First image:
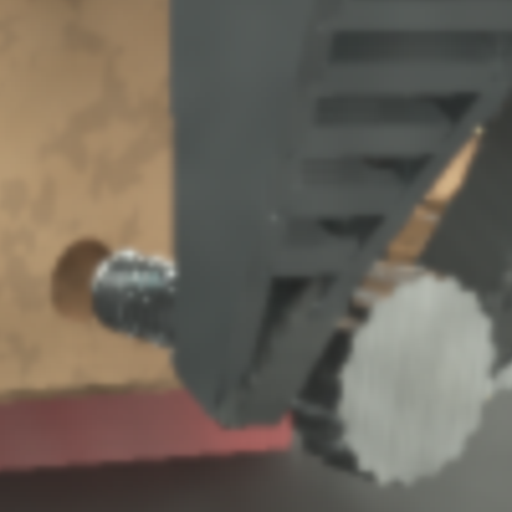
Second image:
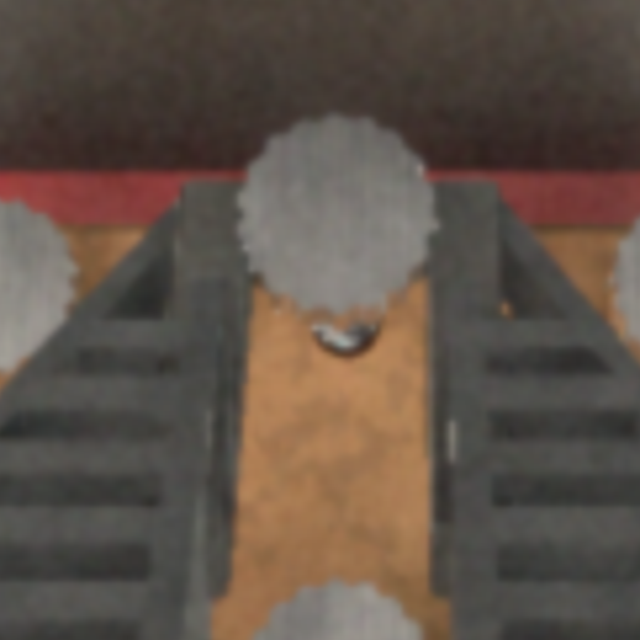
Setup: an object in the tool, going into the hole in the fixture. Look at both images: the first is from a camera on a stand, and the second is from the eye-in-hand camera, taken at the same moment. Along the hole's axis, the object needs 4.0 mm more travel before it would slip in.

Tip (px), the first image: x=120, y=290
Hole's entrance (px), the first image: x=83, y=280
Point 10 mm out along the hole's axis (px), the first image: x=176, y=308
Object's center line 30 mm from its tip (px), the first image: x=417, y=380
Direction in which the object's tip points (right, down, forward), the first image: [-0.61, -0.25, 0.75]
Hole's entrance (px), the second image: x=346, y=322
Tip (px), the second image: x=345, y=312
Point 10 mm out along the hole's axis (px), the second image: x=344, y=293
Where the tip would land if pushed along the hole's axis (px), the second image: x=346, y=323
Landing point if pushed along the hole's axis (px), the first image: x=83, y=279
